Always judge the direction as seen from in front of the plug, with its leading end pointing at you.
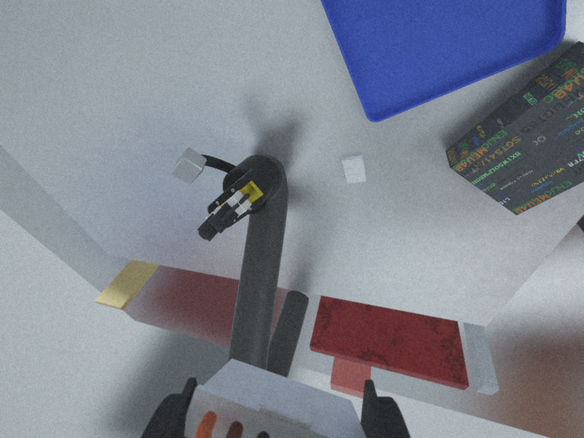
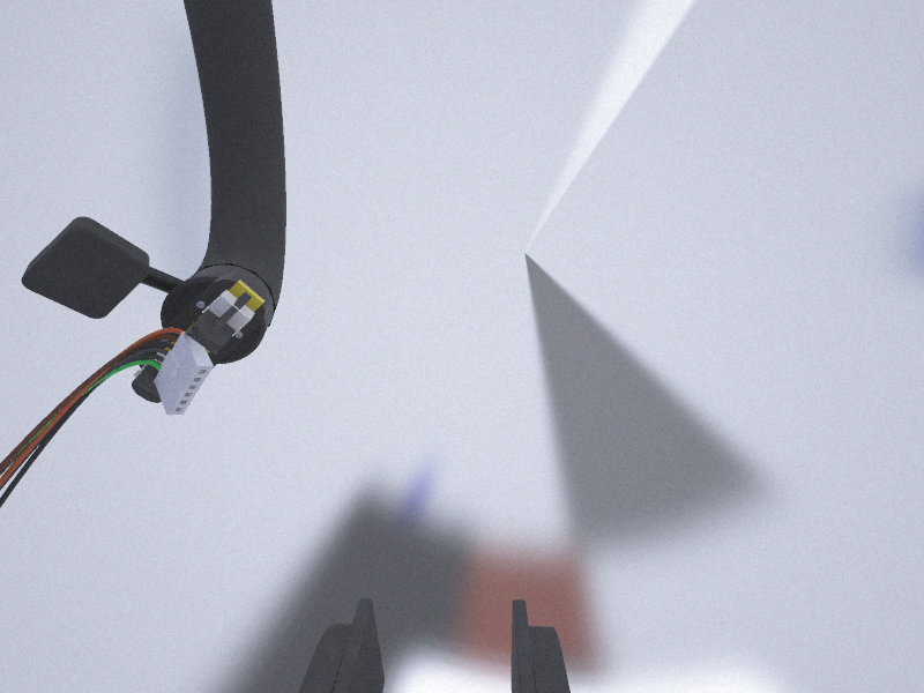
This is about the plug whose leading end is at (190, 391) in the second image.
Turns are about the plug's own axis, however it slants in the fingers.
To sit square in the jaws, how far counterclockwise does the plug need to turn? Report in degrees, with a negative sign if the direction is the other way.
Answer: -17
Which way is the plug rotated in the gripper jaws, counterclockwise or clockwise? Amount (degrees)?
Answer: Counterclockwise, 17 degrees
